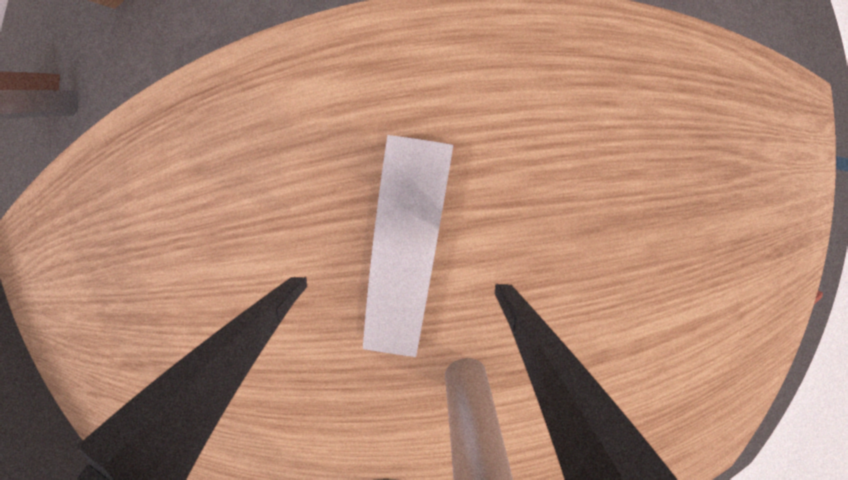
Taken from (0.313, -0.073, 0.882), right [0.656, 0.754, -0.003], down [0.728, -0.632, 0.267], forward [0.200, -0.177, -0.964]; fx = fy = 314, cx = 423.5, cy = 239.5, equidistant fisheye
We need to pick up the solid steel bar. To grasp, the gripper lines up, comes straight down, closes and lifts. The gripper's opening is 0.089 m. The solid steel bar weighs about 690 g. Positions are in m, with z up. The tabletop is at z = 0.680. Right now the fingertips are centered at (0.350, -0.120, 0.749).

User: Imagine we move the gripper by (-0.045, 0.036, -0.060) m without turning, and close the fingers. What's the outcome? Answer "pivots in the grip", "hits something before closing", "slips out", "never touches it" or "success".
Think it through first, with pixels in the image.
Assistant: Open fingertips: (330, 157) and (474, 160)
Their height above the table: 0.009 m
Way in: clear.
The fingers overlap it by 0.006 m from their tips.
Width at the pads: 0.038 m
Once gripped, the pads press on it head-on.
Weight: about 690 g
Center of mass: (403, 254), 0.063 m horizontally from the middle of where it's gripped
That's more twist than the pads can resist.
Answer: pivots in the grip

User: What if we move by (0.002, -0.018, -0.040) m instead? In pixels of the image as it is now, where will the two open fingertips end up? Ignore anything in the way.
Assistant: (313, 276) and (459, 282)

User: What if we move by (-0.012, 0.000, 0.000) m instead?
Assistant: (290, 263) and (479, 270)

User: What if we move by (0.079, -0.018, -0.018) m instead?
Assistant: (394, 378) and (535, 376)

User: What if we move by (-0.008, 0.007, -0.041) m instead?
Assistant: (328, 237) and (480, 241)

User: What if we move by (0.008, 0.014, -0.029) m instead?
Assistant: (351, 256) and (511, 260)

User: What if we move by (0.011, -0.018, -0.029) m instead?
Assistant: (318, 293) and (470, 299)

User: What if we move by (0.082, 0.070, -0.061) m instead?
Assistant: (499, 268) and (610, 269)
